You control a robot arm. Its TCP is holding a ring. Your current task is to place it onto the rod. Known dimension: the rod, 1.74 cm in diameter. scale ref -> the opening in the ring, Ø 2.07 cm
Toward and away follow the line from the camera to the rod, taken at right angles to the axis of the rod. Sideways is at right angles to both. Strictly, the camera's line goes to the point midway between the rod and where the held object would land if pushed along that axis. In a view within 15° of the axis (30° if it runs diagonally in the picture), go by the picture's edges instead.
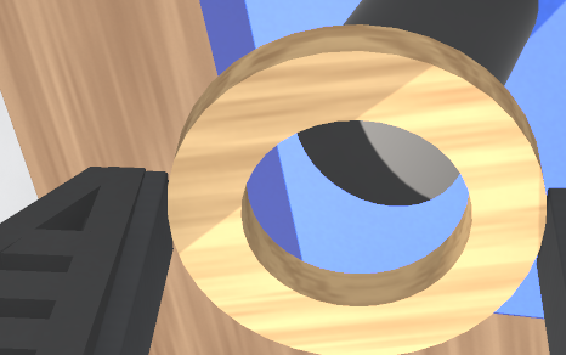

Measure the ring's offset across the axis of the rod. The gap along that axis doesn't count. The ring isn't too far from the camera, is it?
Yes, it is.
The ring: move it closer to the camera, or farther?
Closer
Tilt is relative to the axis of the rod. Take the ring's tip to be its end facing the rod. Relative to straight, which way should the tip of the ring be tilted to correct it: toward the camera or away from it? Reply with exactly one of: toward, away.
toward
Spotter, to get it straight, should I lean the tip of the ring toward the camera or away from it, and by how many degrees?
Toward the camera, 9°
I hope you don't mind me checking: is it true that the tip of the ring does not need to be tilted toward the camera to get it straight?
No
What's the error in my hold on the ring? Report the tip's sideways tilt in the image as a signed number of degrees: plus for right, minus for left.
-16°
